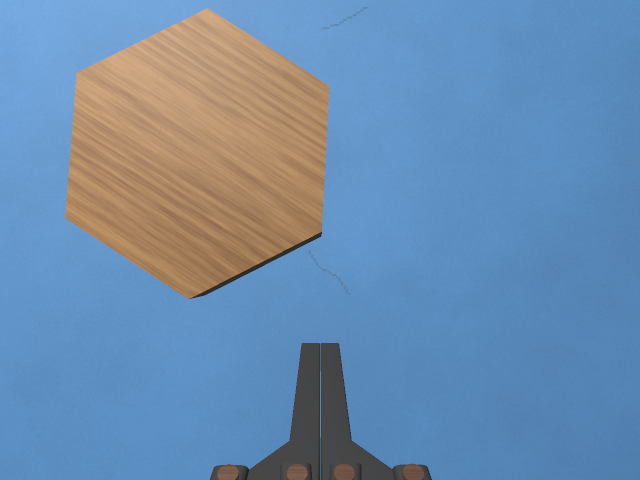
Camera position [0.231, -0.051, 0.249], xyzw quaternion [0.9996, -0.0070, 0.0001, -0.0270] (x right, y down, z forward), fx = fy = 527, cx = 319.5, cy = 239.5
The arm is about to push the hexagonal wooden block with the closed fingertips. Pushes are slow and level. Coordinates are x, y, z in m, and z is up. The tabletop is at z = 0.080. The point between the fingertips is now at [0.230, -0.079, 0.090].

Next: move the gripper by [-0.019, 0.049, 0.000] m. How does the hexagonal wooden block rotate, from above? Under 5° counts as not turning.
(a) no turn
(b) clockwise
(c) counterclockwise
c

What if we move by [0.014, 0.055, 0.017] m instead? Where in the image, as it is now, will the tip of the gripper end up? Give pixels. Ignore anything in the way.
[369, 168]

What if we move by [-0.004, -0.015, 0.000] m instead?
[306, 417]

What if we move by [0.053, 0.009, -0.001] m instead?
[495, 332]
